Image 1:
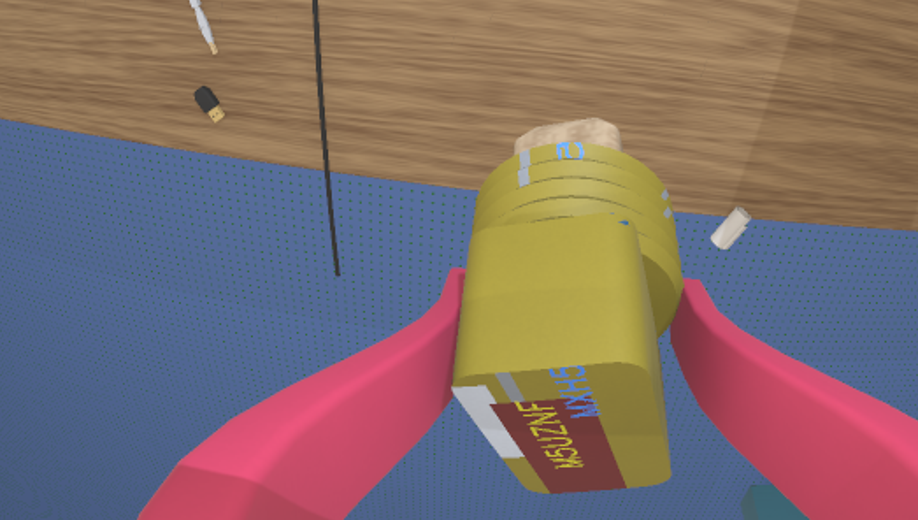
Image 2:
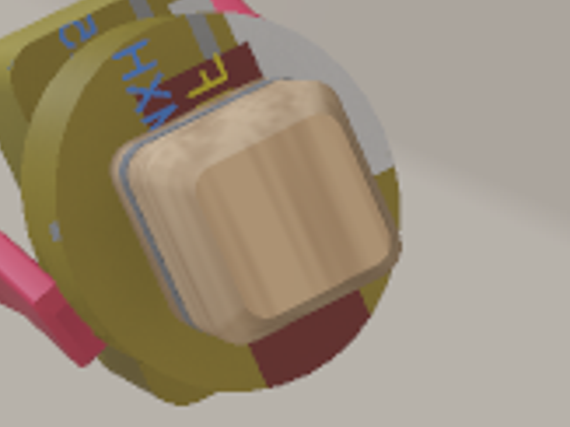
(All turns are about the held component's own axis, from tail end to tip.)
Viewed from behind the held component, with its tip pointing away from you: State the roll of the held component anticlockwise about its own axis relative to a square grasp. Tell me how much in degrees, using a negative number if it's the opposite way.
15.8

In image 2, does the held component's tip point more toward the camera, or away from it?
toward

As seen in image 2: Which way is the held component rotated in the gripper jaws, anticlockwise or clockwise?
clockwise

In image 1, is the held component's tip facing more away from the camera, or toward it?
away
